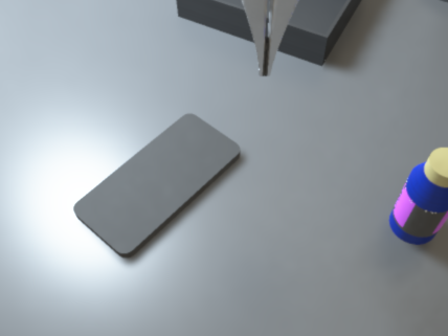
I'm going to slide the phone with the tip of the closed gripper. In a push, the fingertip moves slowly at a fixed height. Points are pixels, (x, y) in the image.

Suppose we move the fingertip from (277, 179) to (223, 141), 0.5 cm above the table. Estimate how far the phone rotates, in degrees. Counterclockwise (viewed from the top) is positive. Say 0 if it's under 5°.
13
